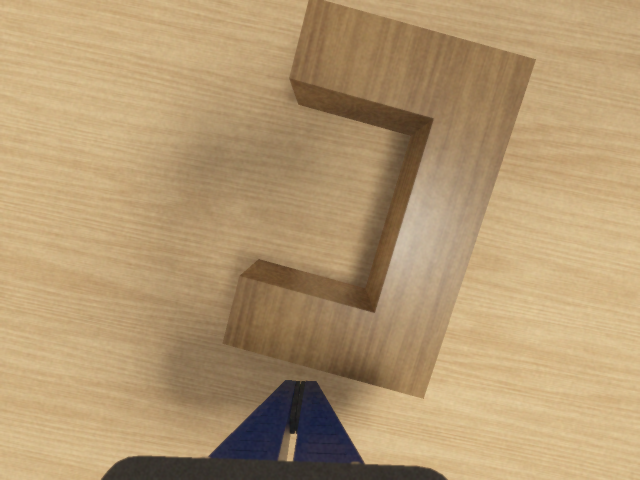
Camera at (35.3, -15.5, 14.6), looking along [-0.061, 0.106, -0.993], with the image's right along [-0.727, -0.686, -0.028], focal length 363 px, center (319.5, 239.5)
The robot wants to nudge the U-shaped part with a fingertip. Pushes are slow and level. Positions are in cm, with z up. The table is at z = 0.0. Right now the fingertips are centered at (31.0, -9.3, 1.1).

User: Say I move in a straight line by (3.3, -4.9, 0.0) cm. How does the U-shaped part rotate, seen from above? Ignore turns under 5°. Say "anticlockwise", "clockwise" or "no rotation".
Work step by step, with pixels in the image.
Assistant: The push goes from (300, 387) to (324, 241).
In the image, it goes mostly up.
The center of mass is at (384, 213).
The push's line passes left of the center of mass.
Pushing up, left of the center of mass, turns it clockwise.
Answer: clockwise

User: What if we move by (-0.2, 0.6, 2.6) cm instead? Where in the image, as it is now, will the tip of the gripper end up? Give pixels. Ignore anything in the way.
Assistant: (286, 447)

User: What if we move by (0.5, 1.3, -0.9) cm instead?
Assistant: (273, 391)

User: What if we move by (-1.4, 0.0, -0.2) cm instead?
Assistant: (326, 408)

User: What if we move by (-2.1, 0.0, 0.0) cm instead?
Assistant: (338, 421)

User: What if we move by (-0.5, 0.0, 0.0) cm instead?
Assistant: (310, 396)
